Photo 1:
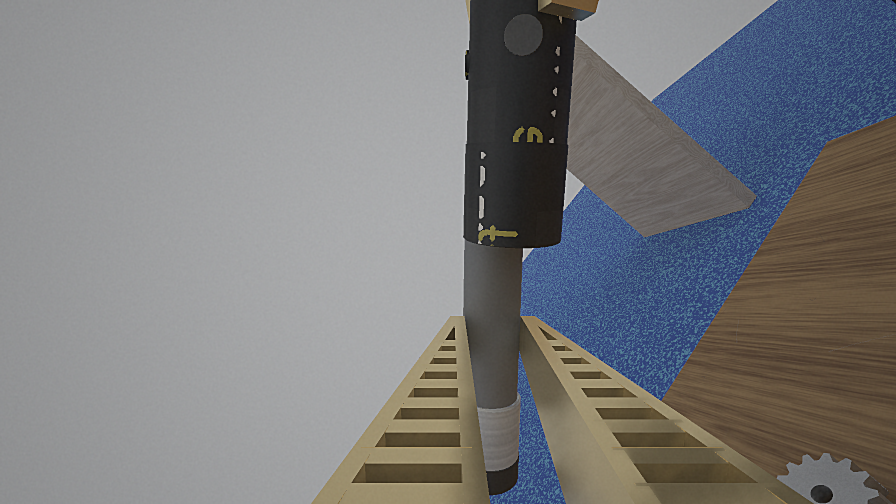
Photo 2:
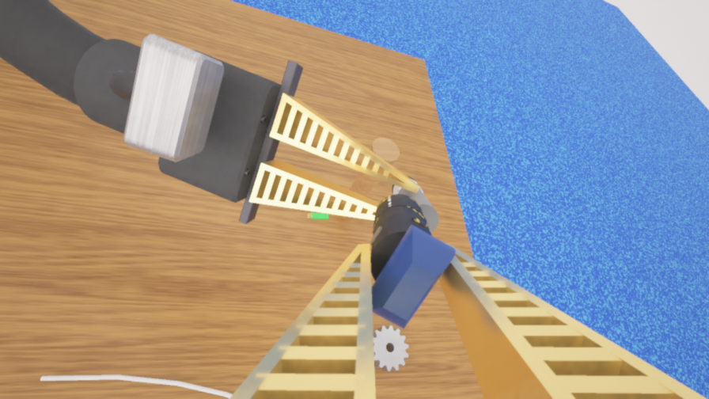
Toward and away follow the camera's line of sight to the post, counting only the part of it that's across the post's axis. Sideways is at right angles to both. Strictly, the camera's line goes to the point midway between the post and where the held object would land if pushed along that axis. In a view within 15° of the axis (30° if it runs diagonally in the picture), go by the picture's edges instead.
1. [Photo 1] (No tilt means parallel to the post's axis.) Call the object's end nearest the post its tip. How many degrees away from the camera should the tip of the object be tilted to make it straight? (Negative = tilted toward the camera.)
-4°
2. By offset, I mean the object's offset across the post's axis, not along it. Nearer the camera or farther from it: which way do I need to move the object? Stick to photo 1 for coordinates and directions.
Farther from it.
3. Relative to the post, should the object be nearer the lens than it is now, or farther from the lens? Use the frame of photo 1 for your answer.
Farther
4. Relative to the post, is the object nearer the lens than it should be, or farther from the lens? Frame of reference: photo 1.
Nearer
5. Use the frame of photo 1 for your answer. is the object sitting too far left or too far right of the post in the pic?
too far right
